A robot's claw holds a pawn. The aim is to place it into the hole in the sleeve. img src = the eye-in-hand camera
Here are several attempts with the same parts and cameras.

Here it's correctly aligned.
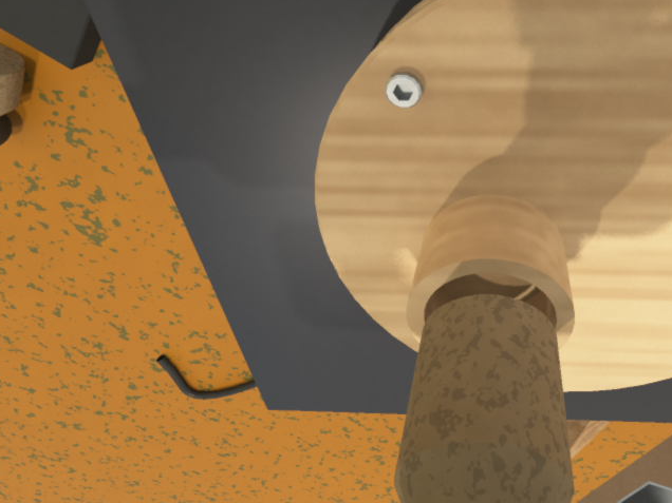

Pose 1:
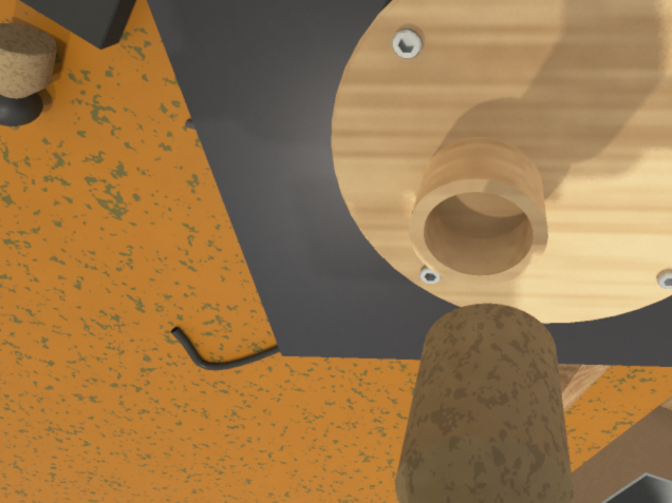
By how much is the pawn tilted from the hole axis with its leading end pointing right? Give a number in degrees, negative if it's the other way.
0
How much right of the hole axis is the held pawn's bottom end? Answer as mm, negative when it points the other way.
3
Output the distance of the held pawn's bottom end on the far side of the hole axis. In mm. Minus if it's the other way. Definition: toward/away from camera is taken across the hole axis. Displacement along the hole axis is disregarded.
5
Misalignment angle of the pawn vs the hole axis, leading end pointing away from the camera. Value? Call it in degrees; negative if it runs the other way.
6
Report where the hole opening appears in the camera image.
(478,236)

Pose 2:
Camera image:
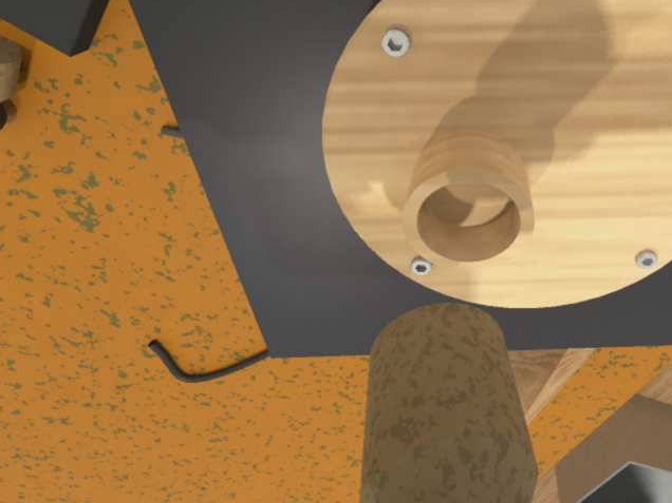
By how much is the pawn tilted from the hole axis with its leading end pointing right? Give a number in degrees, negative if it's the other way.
-9
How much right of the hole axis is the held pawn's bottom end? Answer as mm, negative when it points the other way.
-5
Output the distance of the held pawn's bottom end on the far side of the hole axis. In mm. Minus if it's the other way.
4
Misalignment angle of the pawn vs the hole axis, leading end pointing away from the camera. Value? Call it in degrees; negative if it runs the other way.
5
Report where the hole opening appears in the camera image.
(468,223)
